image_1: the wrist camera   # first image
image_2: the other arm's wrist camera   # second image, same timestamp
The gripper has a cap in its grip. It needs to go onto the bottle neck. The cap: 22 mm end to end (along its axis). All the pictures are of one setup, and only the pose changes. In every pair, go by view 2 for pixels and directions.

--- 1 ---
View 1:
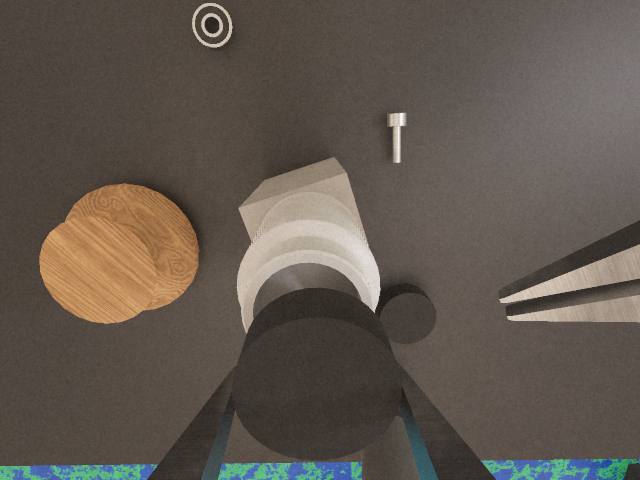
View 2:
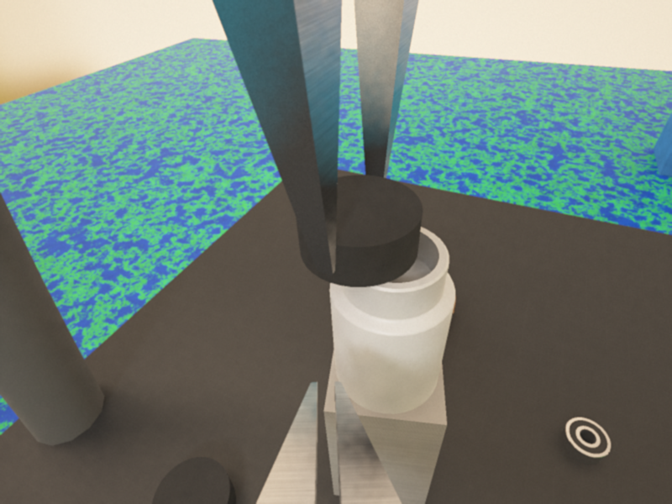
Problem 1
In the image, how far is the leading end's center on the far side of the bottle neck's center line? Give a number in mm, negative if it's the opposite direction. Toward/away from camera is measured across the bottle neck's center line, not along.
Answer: 3

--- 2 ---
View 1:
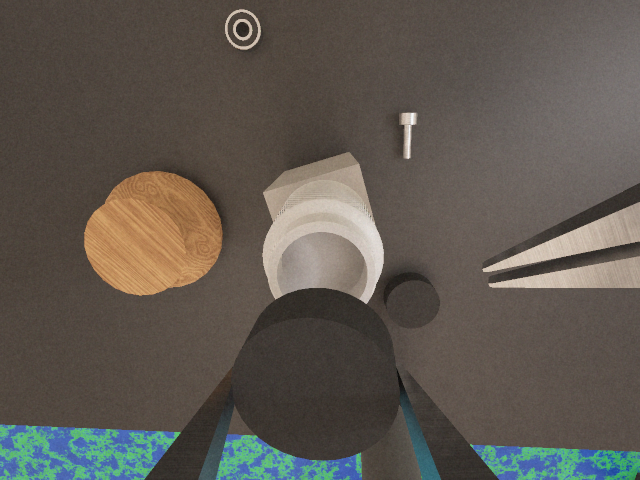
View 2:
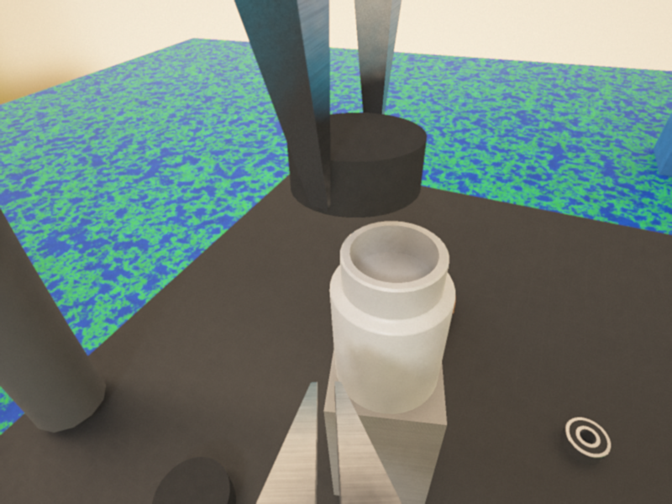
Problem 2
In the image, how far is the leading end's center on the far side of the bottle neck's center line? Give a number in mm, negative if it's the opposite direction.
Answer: 6
